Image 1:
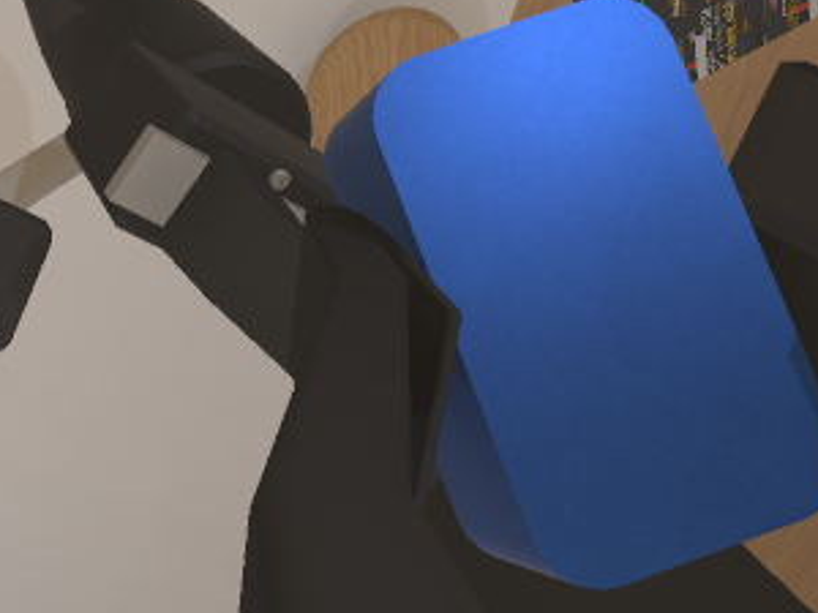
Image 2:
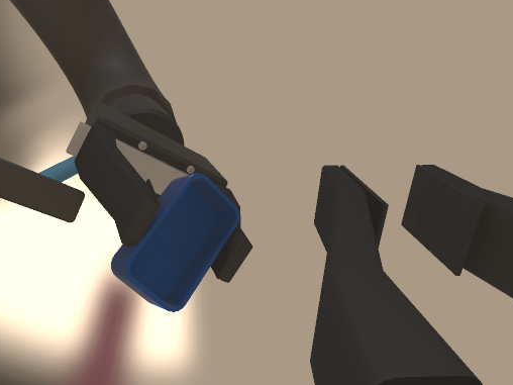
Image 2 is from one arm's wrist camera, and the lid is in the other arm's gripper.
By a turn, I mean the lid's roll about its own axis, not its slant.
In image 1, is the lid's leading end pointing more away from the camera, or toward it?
Away

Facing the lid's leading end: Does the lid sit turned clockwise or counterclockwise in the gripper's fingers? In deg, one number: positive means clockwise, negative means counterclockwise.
18.4

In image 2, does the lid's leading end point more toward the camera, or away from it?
Toward

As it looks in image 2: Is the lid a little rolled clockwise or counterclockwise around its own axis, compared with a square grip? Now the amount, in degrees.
Clockwise, 18.4 deg

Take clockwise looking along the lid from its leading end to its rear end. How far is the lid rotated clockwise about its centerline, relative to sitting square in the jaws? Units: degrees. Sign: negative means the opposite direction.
18.4

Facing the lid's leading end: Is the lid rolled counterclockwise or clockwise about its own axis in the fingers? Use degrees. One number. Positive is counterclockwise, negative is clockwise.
-18.4
